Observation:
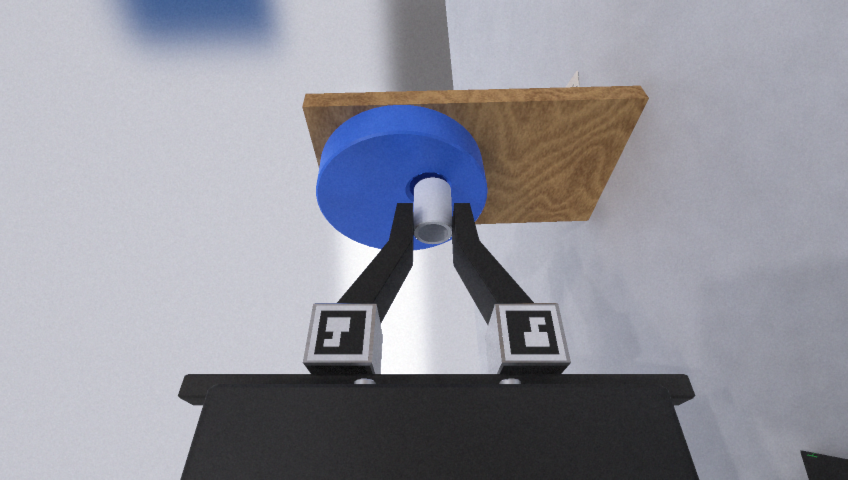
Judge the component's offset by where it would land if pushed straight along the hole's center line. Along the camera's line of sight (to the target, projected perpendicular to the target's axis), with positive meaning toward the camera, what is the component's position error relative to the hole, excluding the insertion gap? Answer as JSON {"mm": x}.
{"mm": 2.2}
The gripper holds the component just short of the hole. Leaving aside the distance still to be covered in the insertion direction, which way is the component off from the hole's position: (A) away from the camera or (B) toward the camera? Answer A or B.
B
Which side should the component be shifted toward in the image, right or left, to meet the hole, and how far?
Left, 1.3 mm
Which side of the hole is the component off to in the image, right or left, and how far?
Right, 1.3 mm
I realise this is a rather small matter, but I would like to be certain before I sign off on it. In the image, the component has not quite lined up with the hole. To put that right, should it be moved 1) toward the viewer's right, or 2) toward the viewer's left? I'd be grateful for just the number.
2
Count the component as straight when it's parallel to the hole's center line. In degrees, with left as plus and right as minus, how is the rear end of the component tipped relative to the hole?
+2.5°
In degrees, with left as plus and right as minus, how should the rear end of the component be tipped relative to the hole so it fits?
-2.5°
